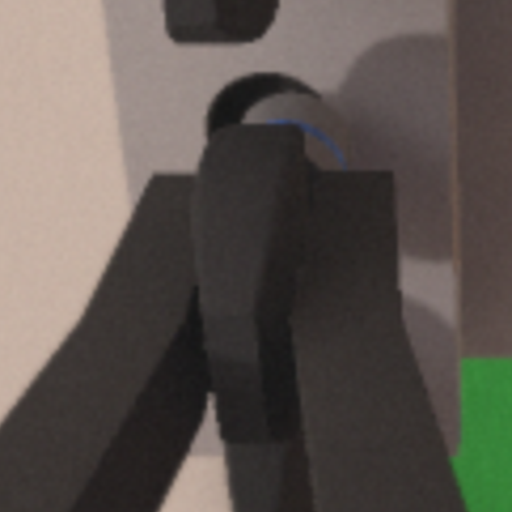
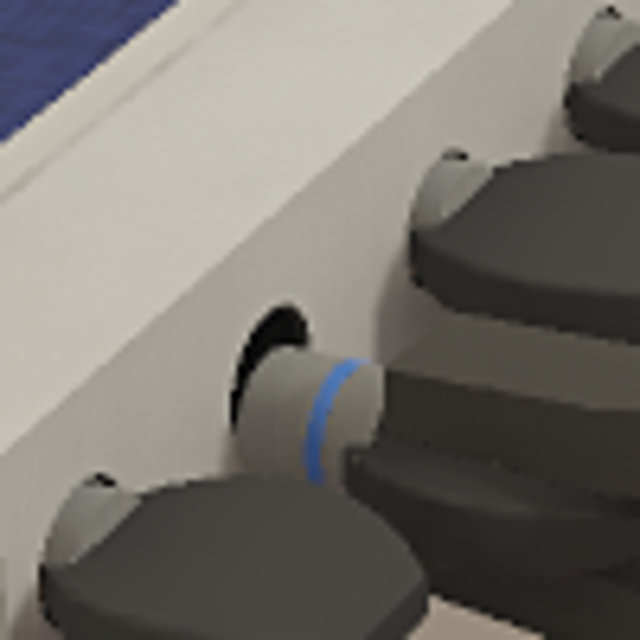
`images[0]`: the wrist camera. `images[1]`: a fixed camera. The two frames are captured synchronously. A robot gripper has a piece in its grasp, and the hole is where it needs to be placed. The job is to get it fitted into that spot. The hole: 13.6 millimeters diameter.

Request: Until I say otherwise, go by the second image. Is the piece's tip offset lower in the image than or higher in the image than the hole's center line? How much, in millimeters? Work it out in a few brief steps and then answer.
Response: Tip at (268, 409), hole at (270, 378)
Gap along the axis ≈ 0.3 mm
Pushed straight in, it lands at (265, 409)
Its miss has a component of 31.2 px toward the bottom of the picture
Scale that way ≈ 10.15 px/mm
Offset = 31.2 / 10.15 = 3.1 mm
Answer: lower, 3.1 mm

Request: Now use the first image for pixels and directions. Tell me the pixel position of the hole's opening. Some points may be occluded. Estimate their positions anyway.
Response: (269, 132)

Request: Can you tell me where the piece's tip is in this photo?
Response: (295, 143)

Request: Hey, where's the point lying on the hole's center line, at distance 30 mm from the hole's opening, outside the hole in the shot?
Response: (228, 277)

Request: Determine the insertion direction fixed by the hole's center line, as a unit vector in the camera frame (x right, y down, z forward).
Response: [-0.04, -0.48, 0.88]

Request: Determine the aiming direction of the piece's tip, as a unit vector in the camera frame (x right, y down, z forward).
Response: [-0.04, -0.46, 0.89]

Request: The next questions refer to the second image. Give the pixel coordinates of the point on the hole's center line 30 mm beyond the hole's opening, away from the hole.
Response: (535, 440)

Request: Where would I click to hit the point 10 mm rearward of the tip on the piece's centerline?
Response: (356, 429)

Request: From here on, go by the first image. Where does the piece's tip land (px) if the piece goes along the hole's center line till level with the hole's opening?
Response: (295, 142)
